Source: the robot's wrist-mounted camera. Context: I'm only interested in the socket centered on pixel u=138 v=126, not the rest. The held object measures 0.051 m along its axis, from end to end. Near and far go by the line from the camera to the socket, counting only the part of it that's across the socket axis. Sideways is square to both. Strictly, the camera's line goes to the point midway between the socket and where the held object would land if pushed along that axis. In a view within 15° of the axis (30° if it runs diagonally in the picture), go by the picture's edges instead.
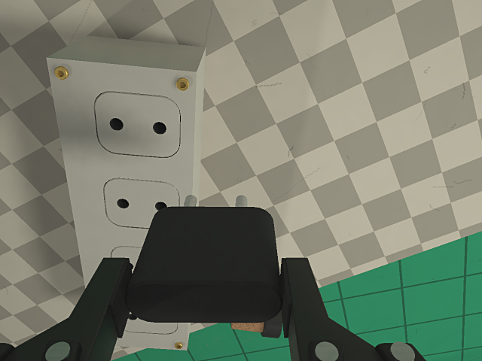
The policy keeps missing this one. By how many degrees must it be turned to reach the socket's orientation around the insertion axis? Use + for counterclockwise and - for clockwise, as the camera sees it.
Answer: -5°
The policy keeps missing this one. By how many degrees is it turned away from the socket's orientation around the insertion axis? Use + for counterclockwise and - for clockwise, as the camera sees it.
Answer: 5°
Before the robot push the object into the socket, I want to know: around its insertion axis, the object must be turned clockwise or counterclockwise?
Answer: Clockwise
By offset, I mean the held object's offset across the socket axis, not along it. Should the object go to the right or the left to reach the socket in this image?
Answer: The left
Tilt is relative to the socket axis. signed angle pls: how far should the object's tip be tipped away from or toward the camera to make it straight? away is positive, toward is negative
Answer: -2°
